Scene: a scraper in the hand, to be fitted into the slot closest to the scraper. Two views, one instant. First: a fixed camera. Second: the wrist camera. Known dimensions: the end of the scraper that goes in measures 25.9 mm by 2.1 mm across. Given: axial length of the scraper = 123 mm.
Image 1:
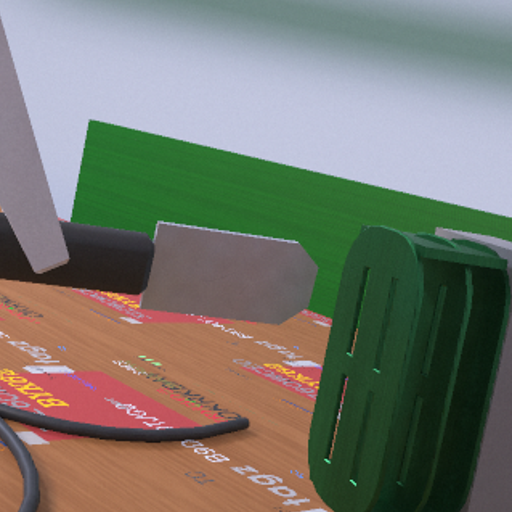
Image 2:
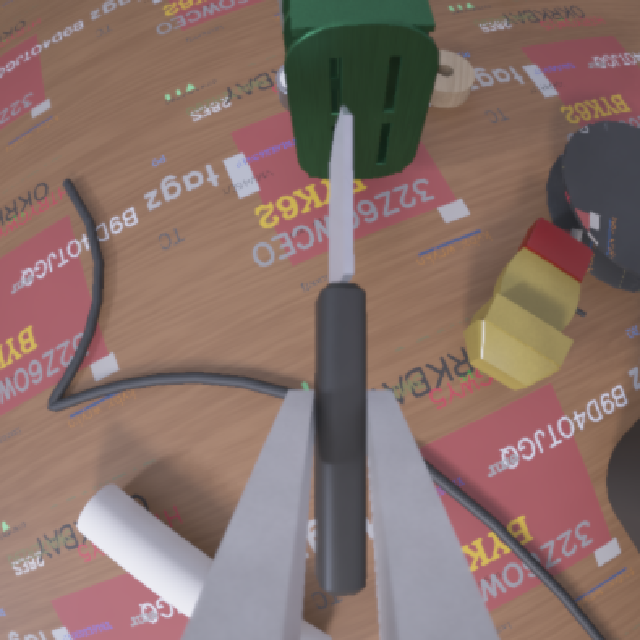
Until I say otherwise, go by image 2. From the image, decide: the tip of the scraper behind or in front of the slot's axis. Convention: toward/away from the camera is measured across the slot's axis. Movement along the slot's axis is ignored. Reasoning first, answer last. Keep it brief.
Image 2: tip at (339, 119), slot at (336, 88)
Image 1: tip at (312, 286), slot at (358, 310)
Let g be the gap along the axis, d the offset away from image 2's camera, and s the offset to the right in image 2
s ≈ 0.1 mm
In image 2 it looks 9.2 mm out along the axis: 0.75 g + 0.66 d = 9.2
In image 1 it looks -5.5 mm across the axis (down is positive): 0.99 d + 0.12 s = -5.5
Solving: g = 17.2 mm, d = -5.6 mm
=> in front
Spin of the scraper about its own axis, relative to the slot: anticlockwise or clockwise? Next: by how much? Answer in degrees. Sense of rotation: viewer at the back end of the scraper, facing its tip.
clockwise, 9°
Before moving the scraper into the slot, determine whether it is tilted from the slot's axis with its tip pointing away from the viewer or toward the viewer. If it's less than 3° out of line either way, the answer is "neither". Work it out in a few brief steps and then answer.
If it were straight, the scraper would be seen about 53° from end-on
It's seen about 53° from end-on
Its back end leans 53 - 53 = 0°
=> neither
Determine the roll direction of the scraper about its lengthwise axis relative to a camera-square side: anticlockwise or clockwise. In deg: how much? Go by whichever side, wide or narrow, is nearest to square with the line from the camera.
clockwise, 9°
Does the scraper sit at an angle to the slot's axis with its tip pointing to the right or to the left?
right
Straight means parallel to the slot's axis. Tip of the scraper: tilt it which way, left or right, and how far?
5° to the left
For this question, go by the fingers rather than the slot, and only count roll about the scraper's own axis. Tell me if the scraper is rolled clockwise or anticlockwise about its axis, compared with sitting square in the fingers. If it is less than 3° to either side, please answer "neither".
clockwise
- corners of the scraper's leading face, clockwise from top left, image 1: (317, 266), (318, 267), (308, 307), (307, 305)
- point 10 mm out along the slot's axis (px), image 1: (329, 307)
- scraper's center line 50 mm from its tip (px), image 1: (152, 265)
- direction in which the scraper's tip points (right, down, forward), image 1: [0.93, 0.15, 0.34]
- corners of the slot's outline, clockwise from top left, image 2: (330, 59), (341, 58), (341, 113), (331, 114)
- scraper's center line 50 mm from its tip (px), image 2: (339, 286)
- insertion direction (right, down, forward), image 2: [-0.08, -0.99, 0.09]
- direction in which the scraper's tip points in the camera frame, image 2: [0.00, -1.00, 0.08]
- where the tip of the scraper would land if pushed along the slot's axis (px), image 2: (335, 76)
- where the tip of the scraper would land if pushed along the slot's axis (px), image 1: (361, 293)
